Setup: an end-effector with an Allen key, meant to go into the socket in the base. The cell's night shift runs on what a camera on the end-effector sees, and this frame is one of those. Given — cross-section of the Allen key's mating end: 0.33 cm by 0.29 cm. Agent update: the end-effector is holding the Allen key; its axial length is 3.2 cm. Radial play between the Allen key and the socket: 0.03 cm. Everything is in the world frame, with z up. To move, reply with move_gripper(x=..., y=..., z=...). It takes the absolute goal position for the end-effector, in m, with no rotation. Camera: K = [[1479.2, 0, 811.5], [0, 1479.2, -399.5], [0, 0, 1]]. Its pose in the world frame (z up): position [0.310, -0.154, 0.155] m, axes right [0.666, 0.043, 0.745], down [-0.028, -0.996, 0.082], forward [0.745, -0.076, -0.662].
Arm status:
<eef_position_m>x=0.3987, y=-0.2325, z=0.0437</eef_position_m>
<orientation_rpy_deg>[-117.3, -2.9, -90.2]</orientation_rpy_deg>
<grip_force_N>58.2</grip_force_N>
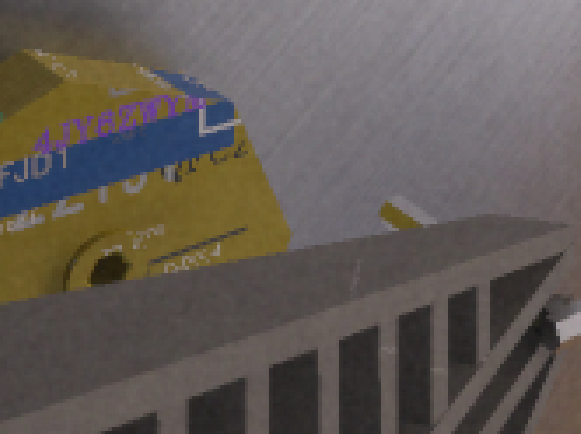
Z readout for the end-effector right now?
0.0437 m
